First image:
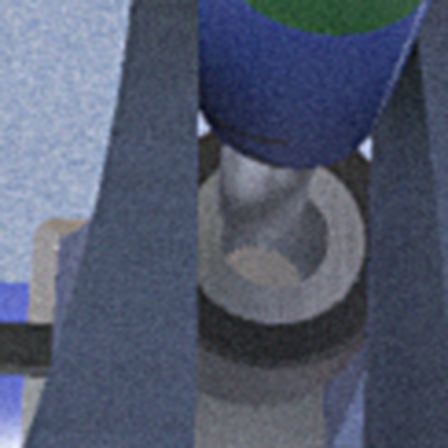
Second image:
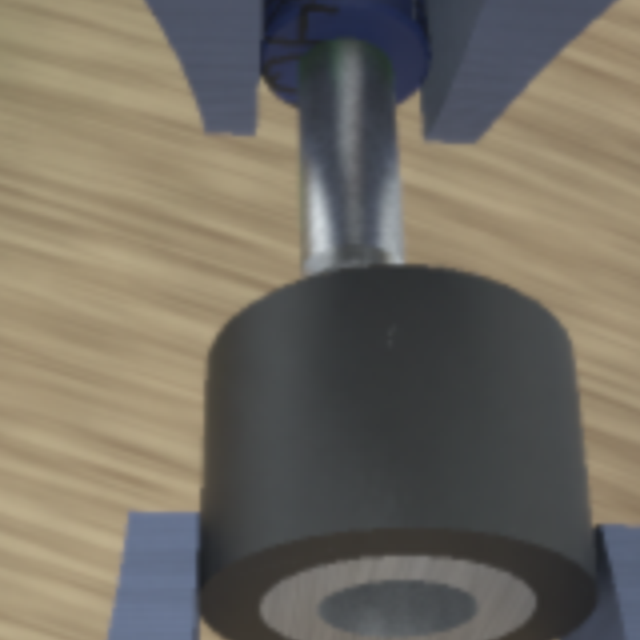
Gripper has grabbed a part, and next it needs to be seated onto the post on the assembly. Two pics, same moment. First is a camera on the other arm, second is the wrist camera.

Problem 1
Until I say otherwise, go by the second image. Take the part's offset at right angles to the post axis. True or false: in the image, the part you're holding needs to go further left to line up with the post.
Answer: True

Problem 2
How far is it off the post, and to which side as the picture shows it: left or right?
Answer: 2.8 mm to the right

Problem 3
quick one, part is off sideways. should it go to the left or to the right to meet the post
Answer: to the left
